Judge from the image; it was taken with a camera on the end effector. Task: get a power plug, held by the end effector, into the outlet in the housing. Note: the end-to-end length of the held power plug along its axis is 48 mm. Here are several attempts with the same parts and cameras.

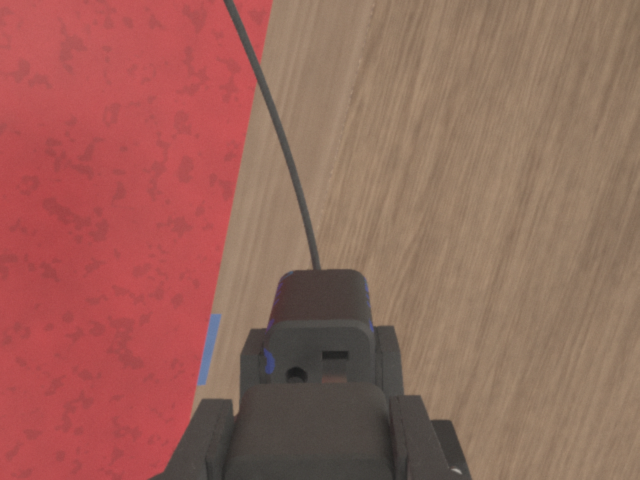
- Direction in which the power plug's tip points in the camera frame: [0.03, -0.29, 0.96]

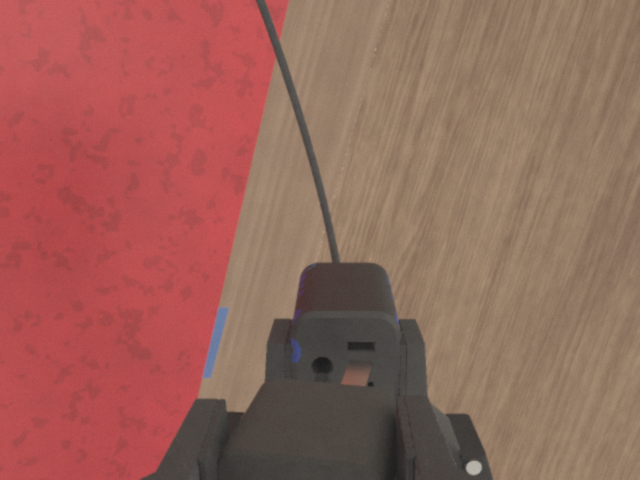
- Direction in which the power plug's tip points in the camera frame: [0.23, -0.31, 0.92]
